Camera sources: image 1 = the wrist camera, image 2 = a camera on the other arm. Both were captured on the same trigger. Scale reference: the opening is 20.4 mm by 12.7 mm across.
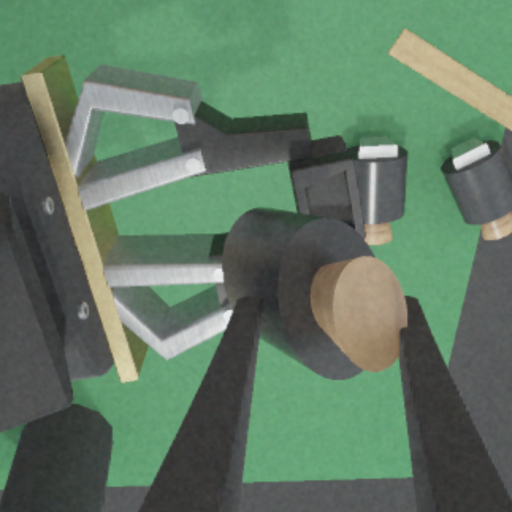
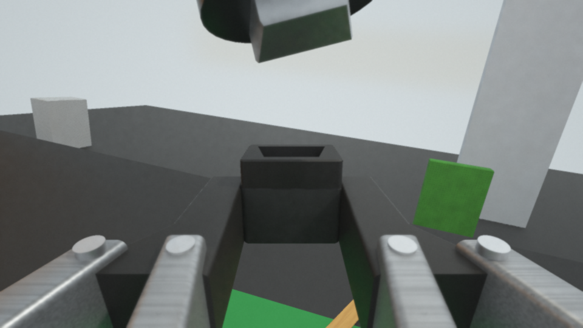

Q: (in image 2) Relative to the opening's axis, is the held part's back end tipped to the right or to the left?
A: Left
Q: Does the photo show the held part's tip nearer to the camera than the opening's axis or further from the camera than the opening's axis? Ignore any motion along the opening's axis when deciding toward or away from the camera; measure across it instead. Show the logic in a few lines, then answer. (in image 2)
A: Image 2: leading end at (305, 35), opening at (291, 151)
Image 1: leading end at (261, 271), opening at (329, 206)
Let g be the gap along the axis, d the offset away from image 2's camera, and s the offset to the right in image 2
s ≈ 2.8 mm
In image 2 it looks 20.7 mm out along the axis: 0.97 g + 0.23 d = 20.7
In image 1 it looks -22.6 mm across the axis (right is positive): 0.98 d - 0.18 s = -22.6
Solving: g = 26.7 mm, d = -22.5 mm
Answer: Nearer
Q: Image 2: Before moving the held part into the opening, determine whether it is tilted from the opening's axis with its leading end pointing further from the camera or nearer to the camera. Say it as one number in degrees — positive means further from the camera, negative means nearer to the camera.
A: -21
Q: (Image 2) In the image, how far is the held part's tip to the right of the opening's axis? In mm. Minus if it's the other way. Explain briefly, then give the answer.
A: Leading end at (305, 35), opening at (291, 151)
Gap along the axis ≈ 26.6 mm
Pushed straight in, it lands at (303, 176)
Its miss has a component of 11.7 px to the right
Scale that way ≈ 4.1 px/mm
Offset = 11.7 / 4.1 = 2.9 mm
Answer: 2.9
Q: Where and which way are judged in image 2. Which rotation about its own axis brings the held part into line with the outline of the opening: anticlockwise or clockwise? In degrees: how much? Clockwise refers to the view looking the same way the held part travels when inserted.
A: 0°
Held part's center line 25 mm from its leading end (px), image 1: (299, 286)
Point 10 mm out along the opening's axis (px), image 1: (334, 219)
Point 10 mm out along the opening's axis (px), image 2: (291, 115)
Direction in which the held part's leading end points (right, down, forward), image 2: [0.24, 0.97, -0.09]
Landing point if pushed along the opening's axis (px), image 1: (256, 229)
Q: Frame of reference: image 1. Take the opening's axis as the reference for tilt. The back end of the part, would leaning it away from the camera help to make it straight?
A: Yes
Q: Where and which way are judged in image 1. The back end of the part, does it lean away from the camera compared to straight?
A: No
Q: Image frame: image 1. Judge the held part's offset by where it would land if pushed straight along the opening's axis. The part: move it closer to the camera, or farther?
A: Closer
